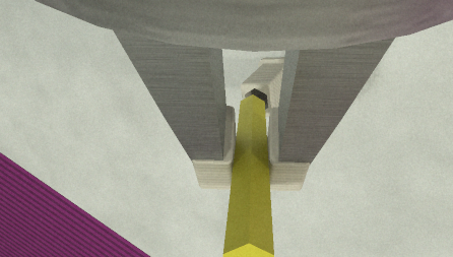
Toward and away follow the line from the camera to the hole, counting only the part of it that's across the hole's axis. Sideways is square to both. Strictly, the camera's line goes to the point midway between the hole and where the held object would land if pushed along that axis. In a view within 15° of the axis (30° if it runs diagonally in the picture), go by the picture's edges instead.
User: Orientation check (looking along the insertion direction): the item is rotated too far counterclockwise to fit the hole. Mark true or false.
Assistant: False

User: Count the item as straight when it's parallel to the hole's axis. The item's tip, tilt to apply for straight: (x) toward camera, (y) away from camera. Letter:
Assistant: x

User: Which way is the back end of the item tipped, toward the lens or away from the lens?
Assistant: Toward the lens

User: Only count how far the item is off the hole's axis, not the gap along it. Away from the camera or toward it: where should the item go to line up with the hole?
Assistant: Away from it

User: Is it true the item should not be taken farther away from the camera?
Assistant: No

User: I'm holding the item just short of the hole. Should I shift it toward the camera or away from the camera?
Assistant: I should shift it away from the camera.

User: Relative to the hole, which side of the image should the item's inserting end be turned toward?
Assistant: Right
